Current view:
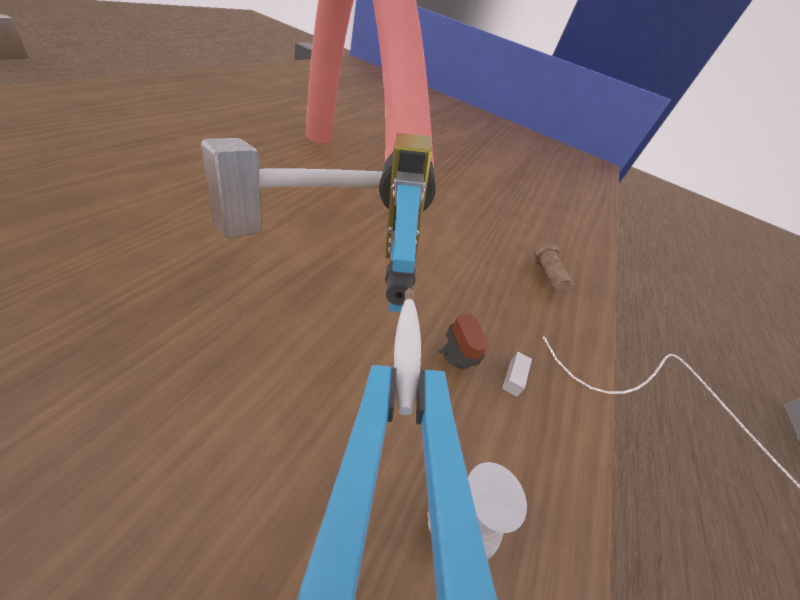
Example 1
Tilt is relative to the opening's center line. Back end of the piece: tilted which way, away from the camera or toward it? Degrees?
Toward the camera, 2°
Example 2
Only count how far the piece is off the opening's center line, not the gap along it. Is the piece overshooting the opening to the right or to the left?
right
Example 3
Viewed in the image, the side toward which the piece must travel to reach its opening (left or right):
Left
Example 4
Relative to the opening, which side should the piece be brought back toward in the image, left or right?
Left
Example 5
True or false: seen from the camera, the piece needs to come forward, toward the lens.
False
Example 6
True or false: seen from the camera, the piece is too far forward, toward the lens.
True
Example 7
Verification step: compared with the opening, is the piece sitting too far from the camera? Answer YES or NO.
NO
